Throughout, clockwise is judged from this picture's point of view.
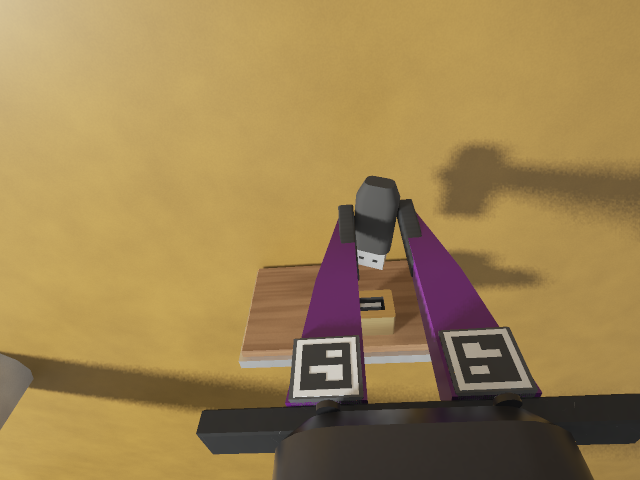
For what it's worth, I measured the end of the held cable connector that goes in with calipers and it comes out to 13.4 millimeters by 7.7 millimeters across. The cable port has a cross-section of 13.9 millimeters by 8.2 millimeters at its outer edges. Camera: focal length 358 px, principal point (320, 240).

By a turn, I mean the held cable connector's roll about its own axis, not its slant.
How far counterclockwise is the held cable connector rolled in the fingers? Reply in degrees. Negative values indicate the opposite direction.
-18
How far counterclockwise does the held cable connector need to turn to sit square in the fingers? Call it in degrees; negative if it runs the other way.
18
